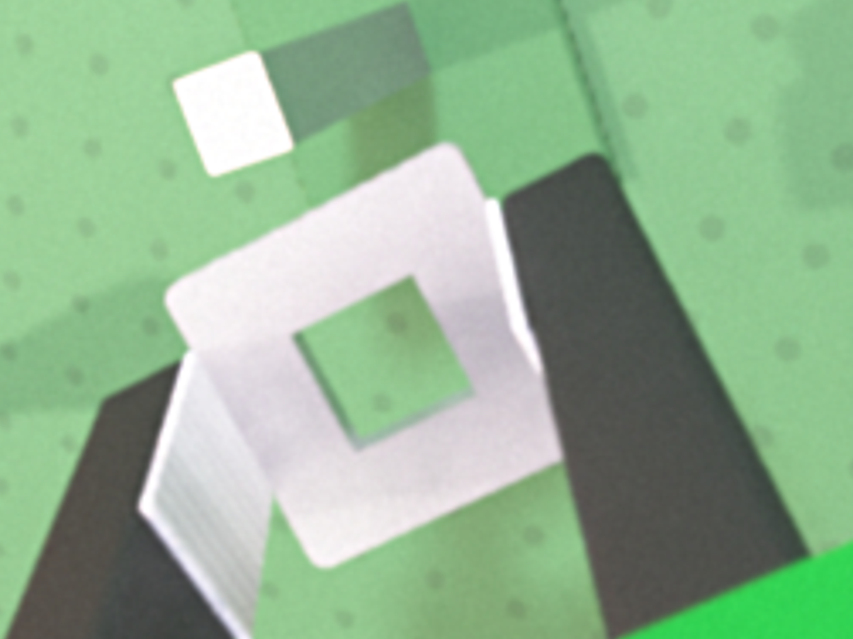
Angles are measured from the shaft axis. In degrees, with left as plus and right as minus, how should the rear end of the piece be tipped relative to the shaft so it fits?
+15°
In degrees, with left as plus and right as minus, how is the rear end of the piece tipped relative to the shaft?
-15°
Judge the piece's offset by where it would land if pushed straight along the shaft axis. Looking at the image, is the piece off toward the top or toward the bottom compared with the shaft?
It's off toward the bottom of the image.
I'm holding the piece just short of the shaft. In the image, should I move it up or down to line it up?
up
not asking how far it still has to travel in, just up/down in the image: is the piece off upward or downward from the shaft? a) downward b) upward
a
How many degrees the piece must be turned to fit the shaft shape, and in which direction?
8° clockwise
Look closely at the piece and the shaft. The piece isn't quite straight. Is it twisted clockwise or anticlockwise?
anticlockwise
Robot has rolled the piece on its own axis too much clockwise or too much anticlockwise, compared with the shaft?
anticlockwise
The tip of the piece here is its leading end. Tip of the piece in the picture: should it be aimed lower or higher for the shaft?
higher
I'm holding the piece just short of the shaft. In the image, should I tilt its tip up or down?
Up
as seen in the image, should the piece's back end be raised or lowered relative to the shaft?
it should be lowered.
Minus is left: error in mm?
23 mm
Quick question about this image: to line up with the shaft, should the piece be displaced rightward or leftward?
It should be displaced leftward.
